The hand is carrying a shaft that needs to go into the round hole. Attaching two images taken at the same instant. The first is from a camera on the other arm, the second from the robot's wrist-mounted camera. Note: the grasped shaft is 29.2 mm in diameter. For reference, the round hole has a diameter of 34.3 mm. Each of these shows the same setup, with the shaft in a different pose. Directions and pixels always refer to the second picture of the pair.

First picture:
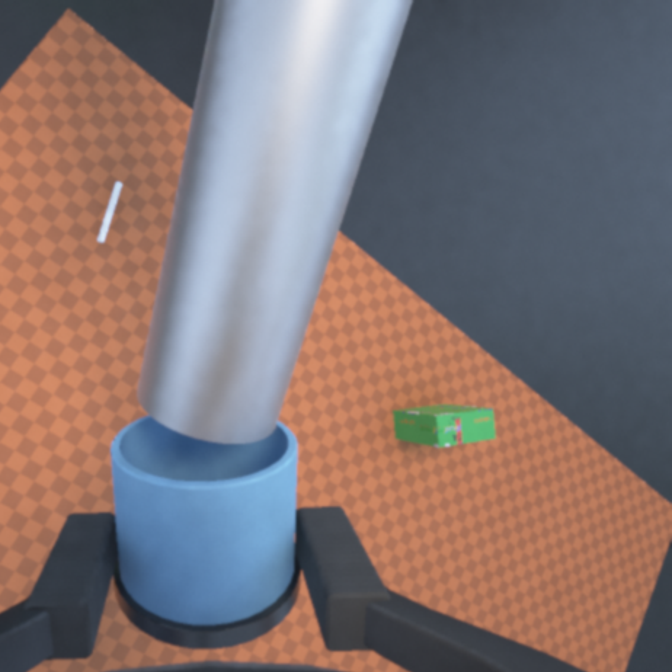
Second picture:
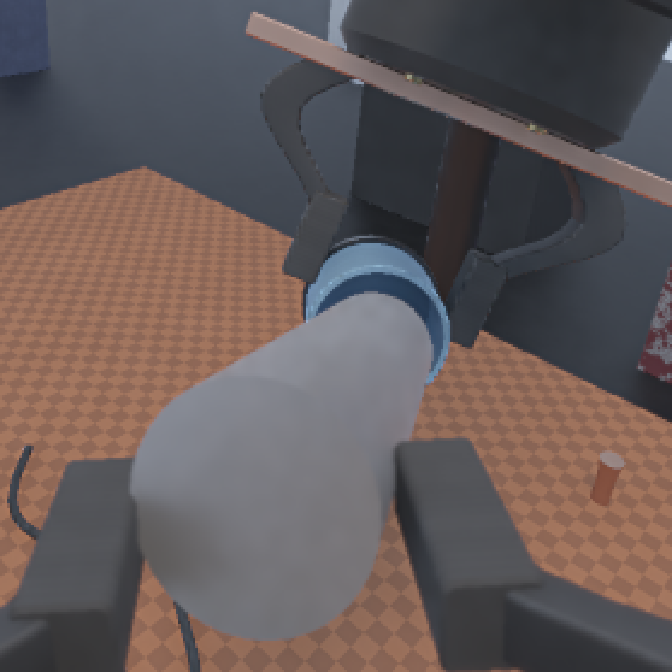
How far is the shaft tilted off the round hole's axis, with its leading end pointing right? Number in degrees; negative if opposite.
+8
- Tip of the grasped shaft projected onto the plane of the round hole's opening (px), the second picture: [371, 341]

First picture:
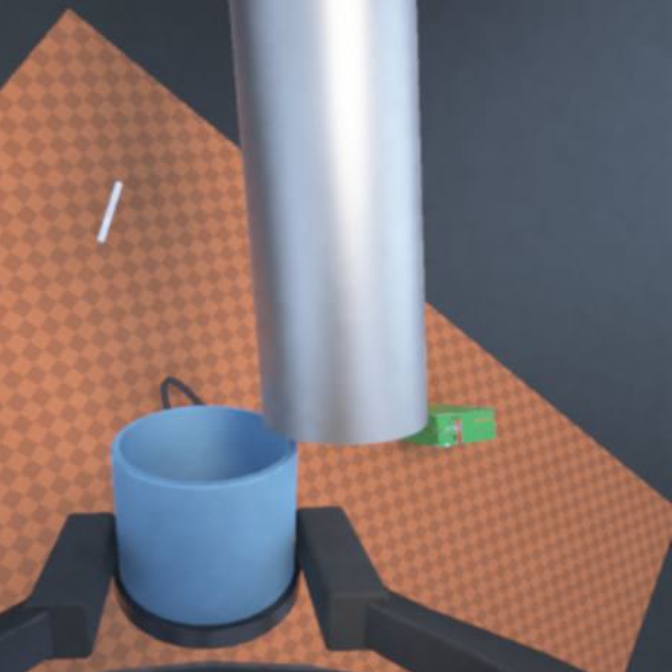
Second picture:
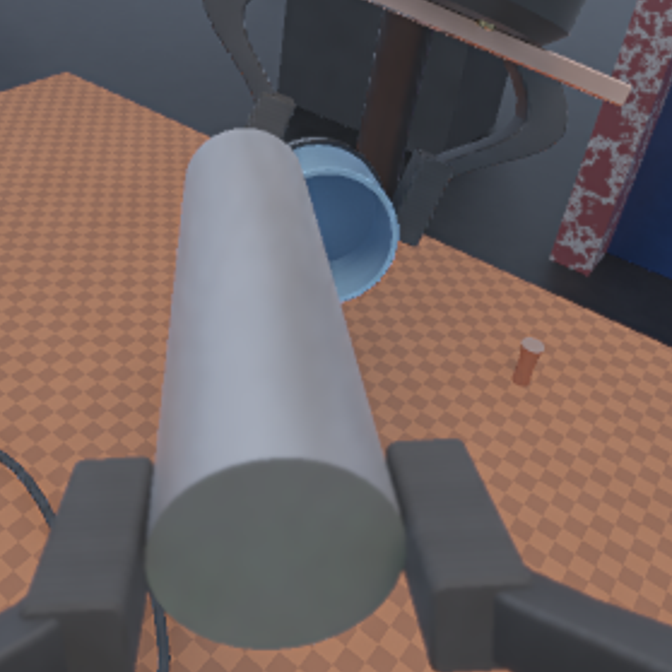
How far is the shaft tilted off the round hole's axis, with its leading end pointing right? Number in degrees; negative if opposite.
0
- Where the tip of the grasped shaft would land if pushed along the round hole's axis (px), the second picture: [244, 178]

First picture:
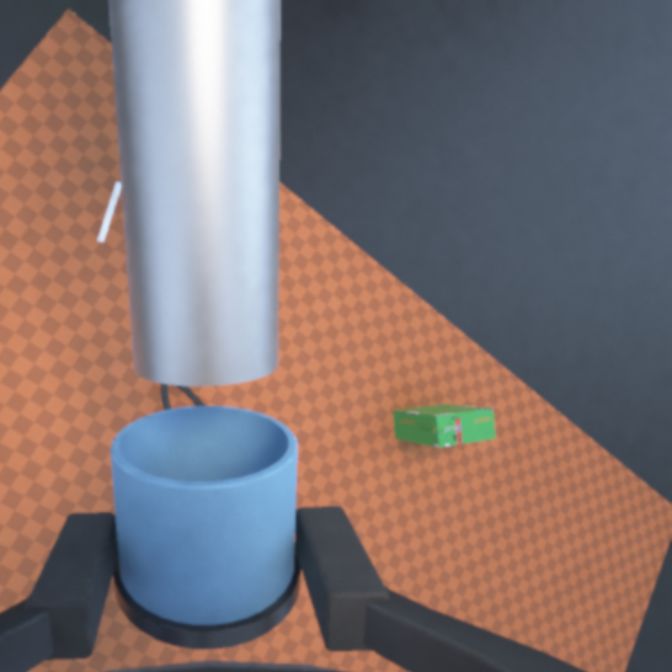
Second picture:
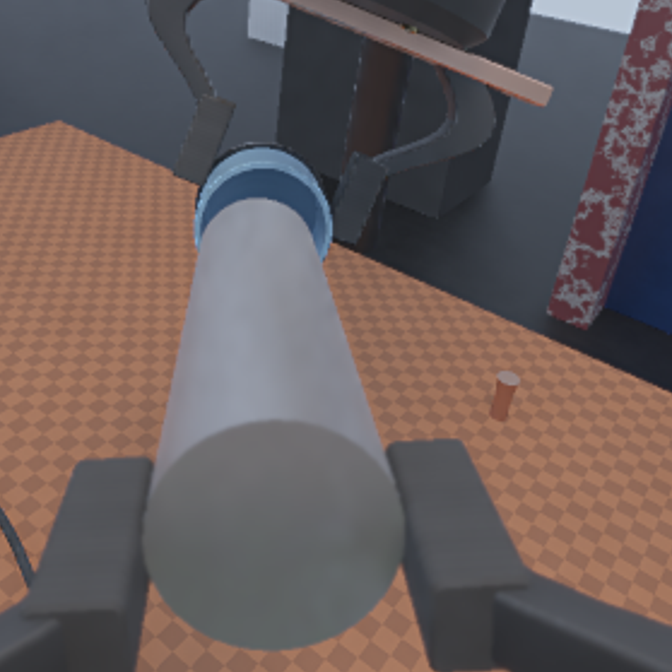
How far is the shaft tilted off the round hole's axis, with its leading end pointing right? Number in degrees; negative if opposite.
0
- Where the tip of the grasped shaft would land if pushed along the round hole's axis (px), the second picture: [256, 240]
